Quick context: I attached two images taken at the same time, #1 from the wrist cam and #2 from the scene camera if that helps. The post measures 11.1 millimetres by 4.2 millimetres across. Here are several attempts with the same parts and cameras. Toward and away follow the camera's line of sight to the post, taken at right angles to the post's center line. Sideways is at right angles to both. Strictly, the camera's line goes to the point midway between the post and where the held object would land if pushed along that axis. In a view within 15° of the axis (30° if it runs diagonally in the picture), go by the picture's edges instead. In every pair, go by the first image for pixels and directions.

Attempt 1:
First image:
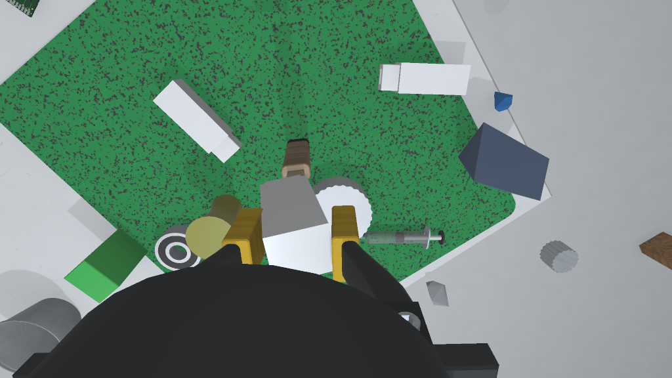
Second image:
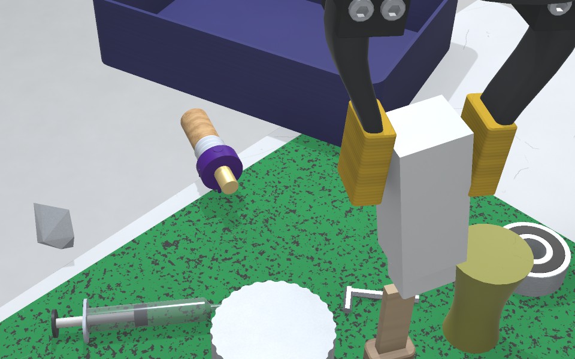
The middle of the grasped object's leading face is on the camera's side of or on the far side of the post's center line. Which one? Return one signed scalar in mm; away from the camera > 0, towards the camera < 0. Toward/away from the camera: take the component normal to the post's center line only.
-5.1
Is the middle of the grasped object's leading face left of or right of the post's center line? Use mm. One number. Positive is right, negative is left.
-5.4
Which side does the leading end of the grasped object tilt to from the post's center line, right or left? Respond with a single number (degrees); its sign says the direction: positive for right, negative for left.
-8
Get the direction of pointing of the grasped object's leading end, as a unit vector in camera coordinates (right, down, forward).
[-0.21, -0.35, 0.91]
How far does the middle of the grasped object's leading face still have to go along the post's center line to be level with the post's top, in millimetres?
10.6 mm

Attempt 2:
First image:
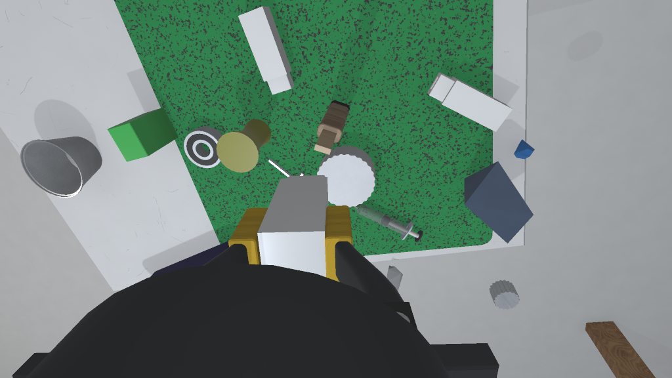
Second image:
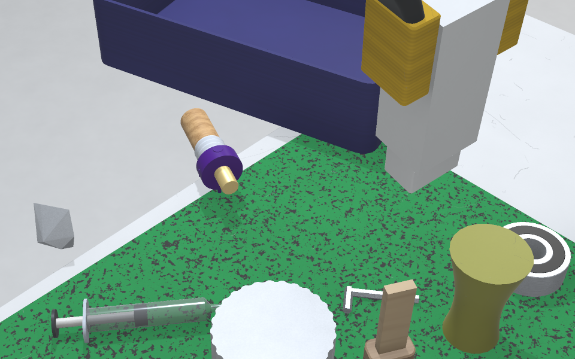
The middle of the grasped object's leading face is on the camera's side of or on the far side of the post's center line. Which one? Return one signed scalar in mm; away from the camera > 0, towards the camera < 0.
-0.2
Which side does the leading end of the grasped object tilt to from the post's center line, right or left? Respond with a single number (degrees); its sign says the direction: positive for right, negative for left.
-4
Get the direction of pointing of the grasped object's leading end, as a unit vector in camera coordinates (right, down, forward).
[0.00, -0.38, 0.93]
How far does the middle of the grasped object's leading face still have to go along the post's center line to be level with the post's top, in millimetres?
56.1 mm

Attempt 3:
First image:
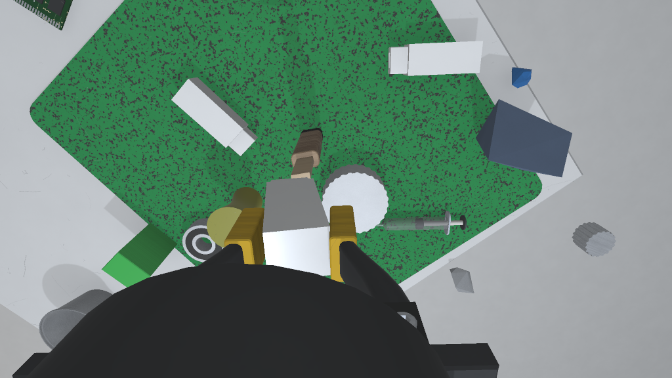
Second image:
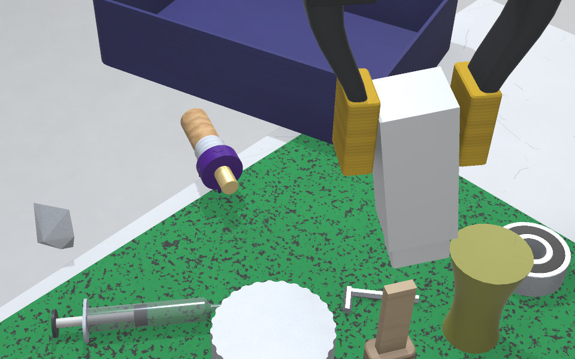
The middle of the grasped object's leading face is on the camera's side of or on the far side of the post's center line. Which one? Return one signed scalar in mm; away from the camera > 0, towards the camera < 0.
2.1
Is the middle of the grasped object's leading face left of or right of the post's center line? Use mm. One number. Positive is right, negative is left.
-3.4
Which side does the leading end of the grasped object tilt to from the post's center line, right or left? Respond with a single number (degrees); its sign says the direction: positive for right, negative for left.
-8
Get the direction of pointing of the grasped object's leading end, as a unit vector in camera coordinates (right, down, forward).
[-0.16, -0.34, 0.93]
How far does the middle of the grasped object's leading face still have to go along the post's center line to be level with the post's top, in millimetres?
17.6 mm

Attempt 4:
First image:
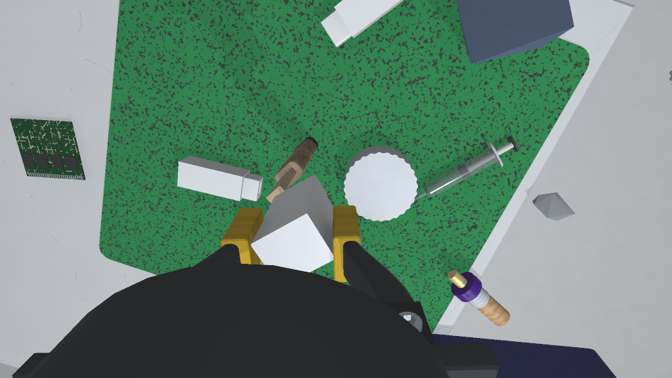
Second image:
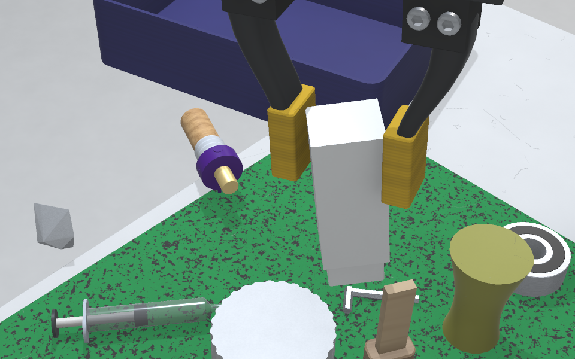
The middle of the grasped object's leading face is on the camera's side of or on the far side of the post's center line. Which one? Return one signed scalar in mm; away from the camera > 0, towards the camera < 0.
-9.6
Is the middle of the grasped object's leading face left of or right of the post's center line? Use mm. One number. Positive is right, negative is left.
14.2
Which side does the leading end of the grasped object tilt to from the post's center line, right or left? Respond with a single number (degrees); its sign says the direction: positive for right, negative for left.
-3
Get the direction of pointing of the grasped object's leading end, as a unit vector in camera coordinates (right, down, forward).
[-0.01, -0.29, 0.96]
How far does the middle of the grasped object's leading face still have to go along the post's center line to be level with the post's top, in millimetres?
1.4 mm

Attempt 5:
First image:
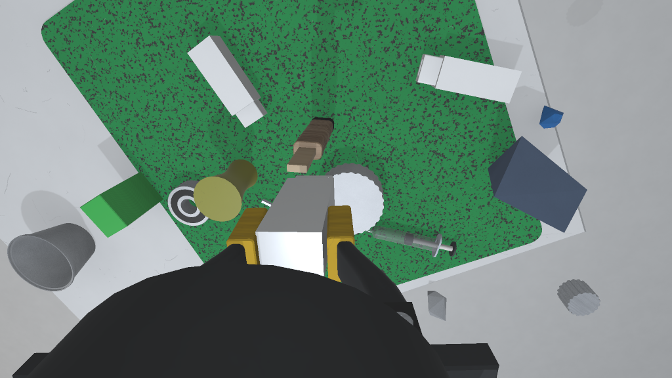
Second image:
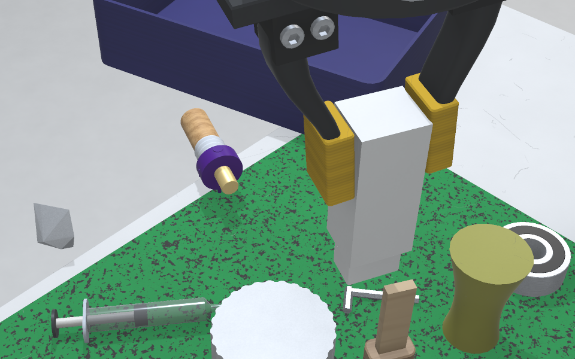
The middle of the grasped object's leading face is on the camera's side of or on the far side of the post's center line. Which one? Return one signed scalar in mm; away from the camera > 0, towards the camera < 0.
1.3
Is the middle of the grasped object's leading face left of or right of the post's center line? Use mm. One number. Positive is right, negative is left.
13.0
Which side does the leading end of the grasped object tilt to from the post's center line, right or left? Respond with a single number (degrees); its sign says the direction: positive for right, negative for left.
-1
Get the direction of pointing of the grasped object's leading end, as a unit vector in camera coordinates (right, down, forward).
[0.07, -0.38, 0.92]
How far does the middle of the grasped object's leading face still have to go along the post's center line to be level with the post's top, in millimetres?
8.0 mm
